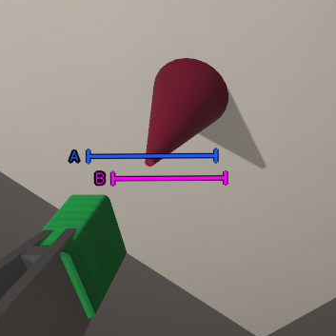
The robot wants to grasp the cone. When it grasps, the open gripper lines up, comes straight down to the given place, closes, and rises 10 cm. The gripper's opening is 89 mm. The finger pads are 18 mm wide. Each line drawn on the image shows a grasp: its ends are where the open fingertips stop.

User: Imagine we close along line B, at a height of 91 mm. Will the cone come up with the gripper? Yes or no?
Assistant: No
